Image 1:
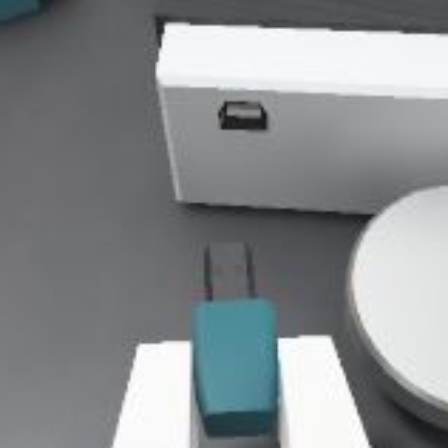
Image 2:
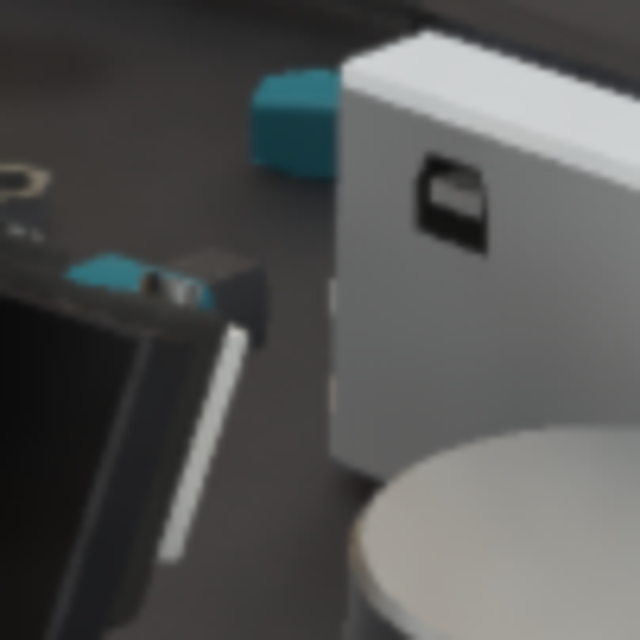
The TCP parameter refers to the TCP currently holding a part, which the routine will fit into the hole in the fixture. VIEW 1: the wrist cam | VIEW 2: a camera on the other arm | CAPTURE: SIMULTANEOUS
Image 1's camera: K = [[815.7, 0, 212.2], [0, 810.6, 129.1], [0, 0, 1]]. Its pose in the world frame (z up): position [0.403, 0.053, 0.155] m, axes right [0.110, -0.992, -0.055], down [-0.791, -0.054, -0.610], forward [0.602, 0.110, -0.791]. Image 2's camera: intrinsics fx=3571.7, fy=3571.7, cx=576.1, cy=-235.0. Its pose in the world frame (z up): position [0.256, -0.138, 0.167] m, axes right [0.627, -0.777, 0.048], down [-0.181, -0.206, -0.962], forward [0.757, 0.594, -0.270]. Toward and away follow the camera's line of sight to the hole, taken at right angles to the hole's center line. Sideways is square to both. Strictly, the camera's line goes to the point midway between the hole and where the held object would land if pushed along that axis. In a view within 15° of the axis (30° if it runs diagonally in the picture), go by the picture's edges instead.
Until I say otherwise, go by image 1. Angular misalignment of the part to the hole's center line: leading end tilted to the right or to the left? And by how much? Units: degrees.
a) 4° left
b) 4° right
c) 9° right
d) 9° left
d
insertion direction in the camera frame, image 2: [0.63, -0.18, 0.76]
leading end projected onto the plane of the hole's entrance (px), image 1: [243, 116]
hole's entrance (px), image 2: [451, 201]
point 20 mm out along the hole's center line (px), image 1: [233, 206]

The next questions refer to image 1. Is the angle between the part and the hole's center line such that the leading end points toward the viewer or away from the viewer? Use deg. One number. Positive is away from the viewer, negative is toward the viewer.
8
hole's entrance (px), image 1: [243, 116]
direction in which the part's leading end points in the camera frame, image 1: [-0.04, -0.71, 0.70]
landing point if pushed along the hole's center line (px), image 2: [451, 202]
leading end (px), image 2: [233, 294]
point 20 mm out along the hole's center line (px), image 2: [307, 262]
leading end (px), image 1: [227, 254]
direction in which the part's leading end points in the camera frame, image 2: [0.48, -0.10, 0.87]

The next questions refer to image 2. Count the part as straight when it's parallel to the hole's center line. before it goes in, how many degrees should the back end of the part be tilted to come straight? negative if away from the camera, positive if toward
-11°

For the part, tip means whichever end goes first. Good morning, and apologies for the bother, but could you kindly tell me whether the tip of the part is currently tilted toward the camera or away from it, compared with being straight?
Away
